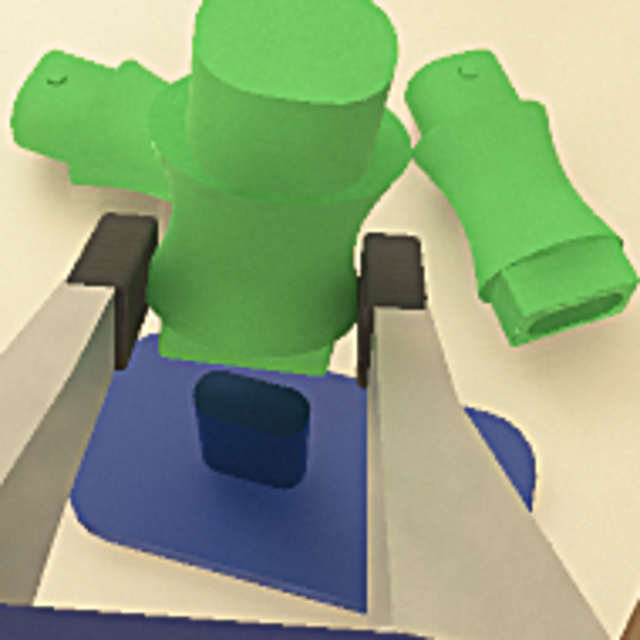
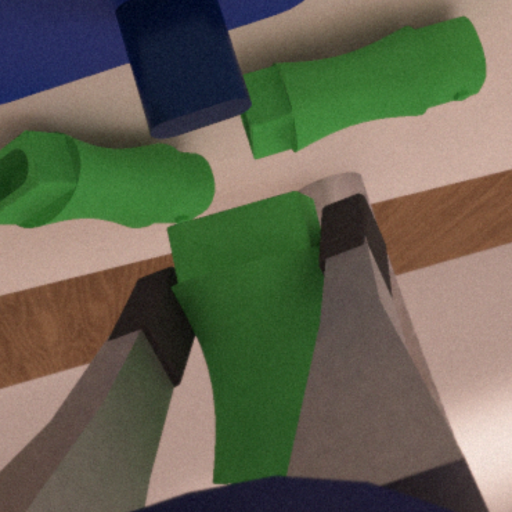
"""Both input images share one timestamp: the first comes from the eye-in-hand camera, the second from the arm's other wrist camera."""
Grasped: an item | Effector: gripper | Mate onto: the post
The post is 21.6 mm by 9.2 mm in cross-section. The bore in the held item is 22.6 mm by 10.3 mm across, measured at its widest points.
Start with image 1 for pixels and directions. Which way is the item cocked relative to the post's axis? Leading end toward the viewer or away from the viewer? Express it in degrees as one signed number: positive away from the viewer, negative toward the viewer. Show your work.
Leading end at (247, 327)
50 mm back along its center line: (281, 131)
If it were straight, that would be at (239, 151)
The difference has a component of 20.3 px away from the viewer
At about 6.2 px/mm, that's 20.3 / 6.2 = 3.3 mm
Its tail end leans asin(3.3 / 50) = 4° that way, so its leading end points toward the viewer
Answer: -4
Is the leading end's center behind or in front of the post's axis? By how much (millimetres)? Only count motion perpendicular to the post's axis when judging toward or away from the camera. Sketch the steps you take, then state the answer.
Image 1: leading end at (247, 327), post at (251, 402)
Image 2: leading end at (241, 212), post at (201, 119)
Let g be the gap along the axis, d the offset away from image 1's camera, and s the offset to the right in image 1
s ≈ -0.2 mm
In image 1 it looks 12.3 mm out along the axis: 0.39 g + 0.92 d = 12.3
In image 2 it looks 20.3 mm out along the axis: 0.93 g + 0.35 d + 0.16 s = 20.3
Solving: g = 20.0 mm, d = 4.9 mm
Answer: 4.9 mm behind
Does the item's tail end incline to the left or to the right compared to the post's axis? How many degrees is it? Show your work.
Leading end at (247, 327)
50 mm back along its center line: (281, 131)
If it were straight, that would be at (239, 151)
The difference has a component of 42.7 px to the right
At about 7.71 px/mm, that's 42.7 / 7.71 = 5.5 mm
Its tail end leans asin(5.5 / 50) = 6° that way, so its leading end points to the left
Answer: 6° right
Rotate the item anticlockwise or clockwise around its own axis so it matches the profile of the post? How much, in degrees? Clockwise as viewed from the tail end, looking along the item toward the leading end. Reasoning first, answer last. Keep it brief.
Across its leading end, its midline runs from (164, 316) to (329, 337)
Matched to the post, that would run from (168, 303) to (326, 351)
So it's rolled about 11° anticlockwise
Answer: 11° clockwise
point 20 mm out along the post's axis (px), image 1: (249, 354)
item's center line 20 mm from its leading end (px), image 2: (263, 309)
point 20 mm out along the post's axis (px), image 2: (229, 209)
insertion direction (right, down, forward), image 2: [-0.31, -0.91, 0.26]
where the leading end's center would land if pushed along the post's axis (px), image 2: (213, 123)
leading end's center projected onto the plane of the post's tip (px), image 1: (249, 377)
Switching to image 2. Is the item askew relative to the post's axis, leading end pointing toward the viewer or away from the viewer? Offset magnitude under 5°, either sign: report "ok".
toward
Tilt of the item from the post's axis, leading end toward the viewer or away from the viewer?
toward
